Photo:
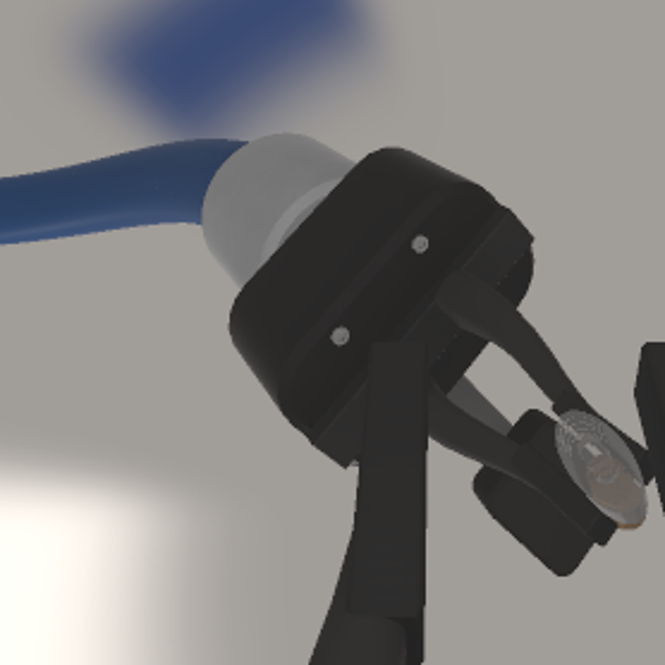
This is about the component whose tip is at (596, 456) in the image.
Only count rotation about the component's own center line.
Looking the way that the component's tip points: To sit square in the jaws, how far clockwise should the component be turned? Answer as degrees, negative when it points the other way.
11.0
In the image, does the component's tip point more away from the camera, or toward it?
Toward
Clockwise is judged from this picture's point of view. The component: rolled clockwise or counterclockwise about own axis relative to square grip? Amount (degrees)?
Clockwise, 11.0°
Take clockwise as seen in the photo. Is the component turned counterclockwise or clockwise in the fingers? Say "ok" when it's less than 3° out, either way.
Clockwise
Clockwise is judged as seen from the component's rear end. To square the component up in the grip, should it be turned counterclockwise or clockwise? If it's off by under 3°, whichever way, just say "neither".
Clockwise
